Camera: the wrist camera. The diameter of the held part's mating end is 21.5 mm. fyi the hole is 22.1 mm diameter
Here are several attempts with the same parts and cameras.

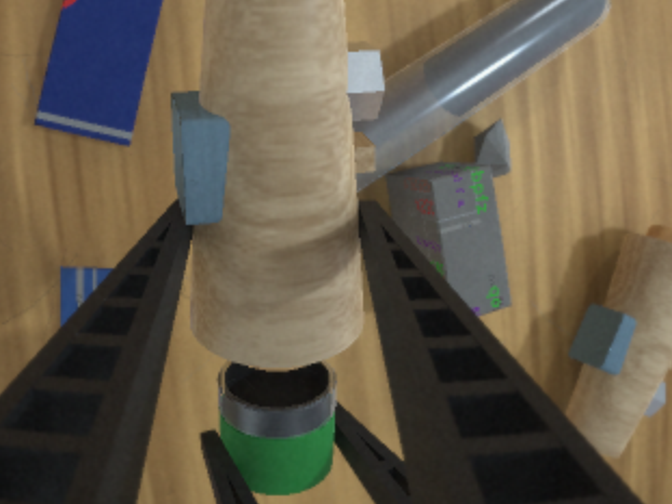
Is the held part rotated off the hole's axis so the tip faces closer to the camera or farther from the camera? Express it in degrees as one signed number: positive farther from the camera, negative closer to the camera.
1.9
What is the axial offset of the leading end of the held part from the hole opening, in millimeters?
9

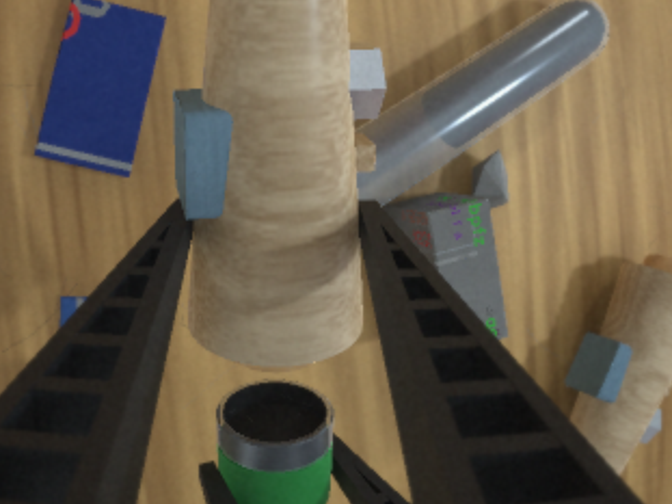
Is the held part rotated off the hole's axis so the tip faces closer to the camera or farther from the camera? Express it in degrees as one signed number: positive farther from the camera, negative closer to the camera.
0.0
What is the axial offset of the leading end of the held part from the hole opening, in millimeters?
17

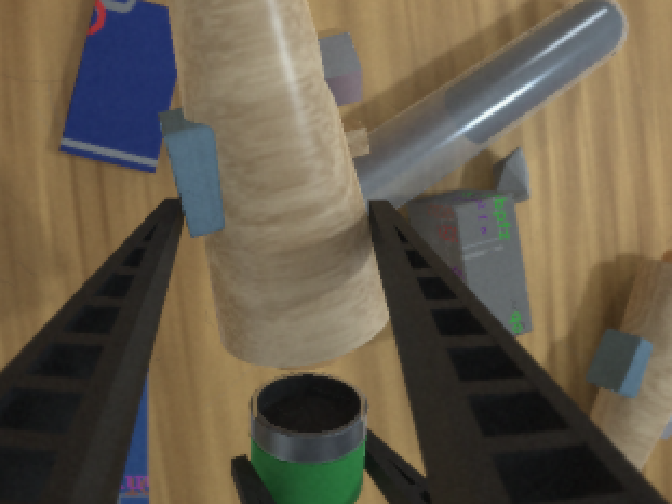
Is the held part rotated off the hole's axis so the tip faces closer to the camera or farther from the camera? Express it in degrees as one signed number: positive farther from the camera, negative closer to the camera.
2.0
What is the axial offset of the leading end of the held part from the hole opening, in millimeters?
15

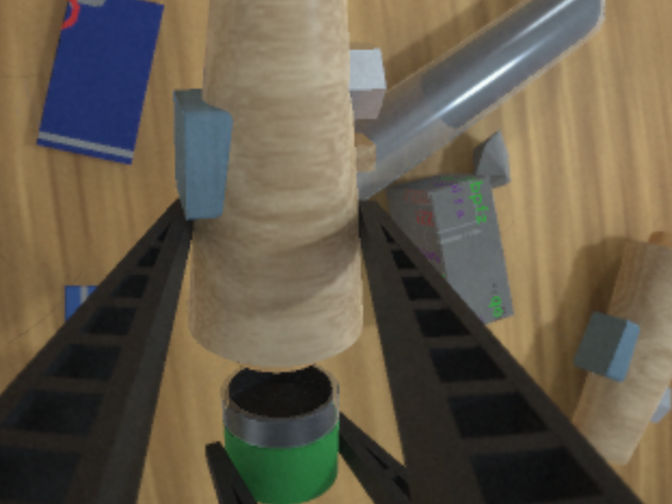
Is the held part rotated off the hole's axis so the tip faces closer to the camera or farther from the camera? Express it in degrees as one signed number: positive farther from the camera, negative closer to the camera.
0.6
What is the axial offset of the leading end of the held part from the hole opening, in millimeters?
12
